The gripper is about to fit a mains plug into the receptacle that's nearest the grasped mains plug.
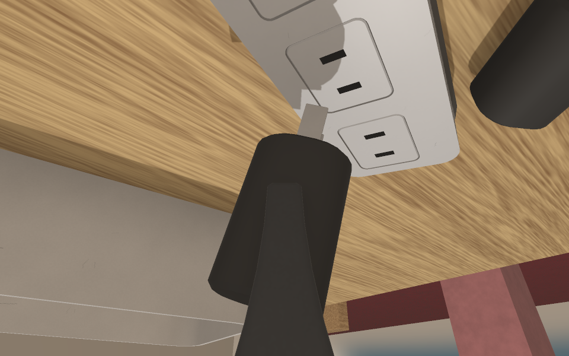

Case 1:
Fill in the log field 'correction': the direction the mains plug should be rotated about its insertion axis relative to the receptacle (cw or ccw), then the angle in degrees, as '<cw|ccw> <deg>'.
ccw 31

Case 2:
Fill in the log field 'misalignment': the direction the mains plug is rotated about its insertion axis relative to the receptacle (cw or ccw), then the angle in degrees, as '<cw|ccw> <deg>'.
cw 31

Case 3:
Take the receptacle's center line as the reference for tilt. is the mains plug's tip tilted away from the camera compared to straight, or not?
no

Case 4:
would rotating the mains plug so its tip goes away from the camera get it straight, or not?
yes

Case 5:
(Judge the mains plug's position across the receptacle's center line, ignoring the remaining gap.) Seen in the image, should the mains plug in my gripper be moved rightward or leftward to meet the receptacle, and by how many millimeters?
Rightward, 6 mm

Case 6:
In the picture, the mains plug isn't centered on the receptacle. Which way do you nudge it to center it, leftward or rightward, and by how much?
Rightward, 6 mm

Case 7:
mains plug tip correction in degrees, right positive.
-8

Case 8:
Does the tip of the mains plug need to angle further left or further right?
Further left

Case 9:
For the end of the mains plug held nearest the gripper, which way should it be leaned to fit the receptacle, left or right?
right

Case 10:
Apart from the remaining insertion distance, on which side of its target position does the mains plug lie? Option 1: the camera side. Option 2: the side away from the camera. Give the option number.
2

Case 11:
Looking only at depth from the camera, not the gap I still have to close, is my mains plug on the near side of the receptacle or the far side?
It's on the far side.

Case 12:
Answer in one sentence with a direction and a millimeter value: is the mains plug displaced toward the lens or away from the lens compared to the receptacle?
It is displaced 7 mm away from the lens.
